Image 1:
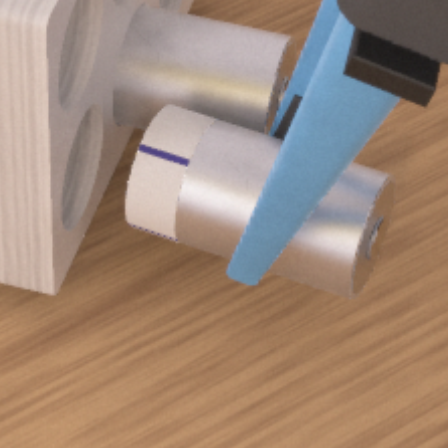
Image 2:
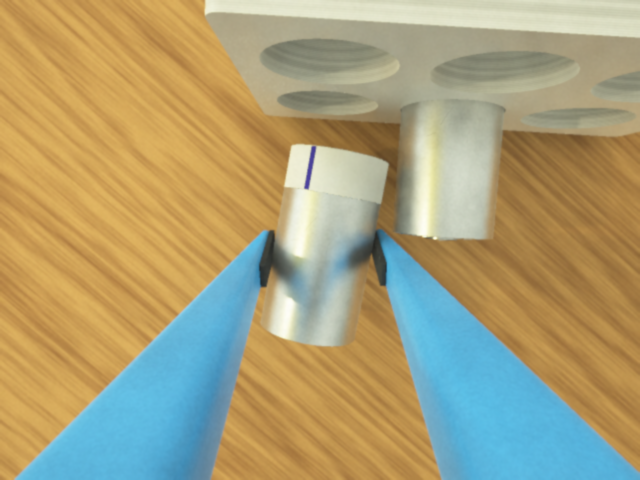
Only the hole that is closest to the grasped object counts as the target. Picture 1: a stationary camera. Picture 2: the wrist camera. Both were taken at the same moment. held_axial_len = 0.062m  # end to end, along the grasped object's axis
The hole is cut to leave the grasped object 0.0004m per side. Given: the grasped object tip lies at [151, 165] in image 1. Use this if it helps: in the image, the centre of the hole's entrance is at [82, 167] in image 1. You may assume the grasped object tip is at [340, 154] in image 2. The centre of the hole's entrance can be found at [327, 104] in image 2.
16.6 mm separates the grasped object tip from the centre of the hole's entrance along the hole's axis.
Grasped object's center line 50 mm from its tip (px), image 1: [333, 224]
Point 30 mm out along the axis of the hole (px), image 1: [195, 192]
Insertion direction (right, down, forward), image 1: [-0.96, -0.21, 0.16]
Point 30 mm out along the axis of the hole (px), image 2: [321, 193]
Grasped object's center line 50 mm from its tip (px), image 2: [313, 299]
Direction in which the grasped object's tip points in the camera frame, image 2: [0.18, -0.98, -0.08]
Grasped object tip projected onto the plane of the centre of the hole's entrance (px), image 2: [343, 104]
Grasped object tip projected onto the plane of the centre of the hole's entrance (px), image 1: [89, 151]

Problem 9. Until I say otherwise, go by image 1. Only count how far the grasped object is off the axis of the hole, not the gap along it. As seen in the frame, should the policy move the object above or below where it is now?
Below

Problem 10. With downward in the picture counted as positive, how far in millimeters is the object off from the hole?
-4 mm

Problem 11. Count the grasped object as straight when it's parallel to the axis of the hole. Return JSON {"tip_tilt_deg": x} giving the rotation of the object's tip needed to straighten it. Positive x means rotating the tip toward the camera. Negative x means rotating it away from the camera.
{"tip_tilt_deg": 5}

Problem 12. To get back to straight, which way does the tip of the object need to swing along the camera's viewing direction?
Toward the camera

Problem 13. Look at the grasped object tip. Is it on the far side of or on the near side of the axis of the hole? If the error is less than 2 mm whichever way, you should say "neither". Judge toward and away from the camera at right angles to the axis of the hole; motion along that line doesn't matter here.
Far side

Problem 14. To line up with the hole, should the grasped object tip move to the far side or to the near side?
Near side

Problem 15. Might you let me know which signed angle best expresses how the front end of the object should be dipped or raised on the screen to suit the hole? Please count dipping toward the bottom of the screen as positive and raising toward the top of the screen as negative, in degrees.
+5°

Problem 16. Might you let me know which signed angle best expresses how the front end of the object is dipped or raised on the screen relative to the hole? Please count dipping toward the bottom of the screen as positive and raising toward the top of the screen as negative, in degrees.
-5°

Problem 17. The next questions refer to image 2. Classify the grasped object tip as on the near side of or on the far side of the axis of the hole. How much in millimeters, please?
Near side, 1 mm
